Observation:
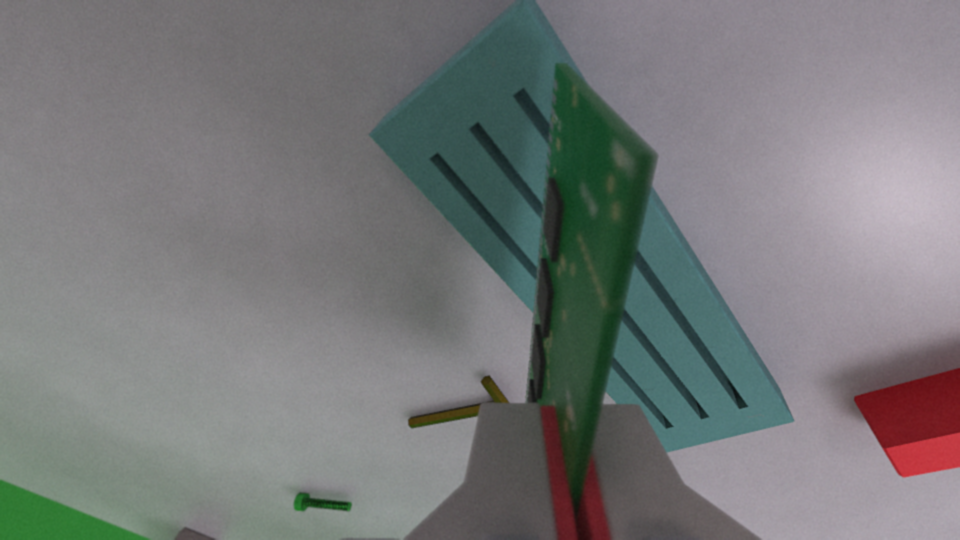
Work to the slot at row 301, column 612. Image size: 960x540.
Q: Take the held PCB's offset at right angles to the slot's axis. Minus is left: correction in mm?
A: 16.1 mm

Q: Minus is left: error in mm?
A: -16.1 mm

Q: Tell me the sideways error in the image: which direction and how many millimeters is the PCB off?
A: Left, 16.1 mm

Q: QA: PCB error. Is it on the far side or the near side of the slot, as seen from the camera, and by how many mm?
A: Near side, 3.8 mm

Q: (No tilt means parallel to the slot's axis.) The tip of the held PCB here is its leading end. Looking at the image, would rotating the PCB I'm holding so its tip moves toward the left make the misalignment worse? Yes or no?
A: Yes

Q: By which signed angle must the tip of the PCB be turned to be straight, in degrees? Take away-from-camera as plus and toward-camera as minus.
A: -5°

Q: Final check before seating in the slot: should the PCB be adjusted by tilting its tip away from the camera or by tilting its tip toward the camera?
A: It should be adjusted by tilting its tip 5° toward the camera.

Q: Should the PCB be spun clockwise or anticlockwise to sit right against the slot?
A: anticlockwise

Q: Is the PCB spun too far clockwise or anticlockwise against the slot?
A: clockwise
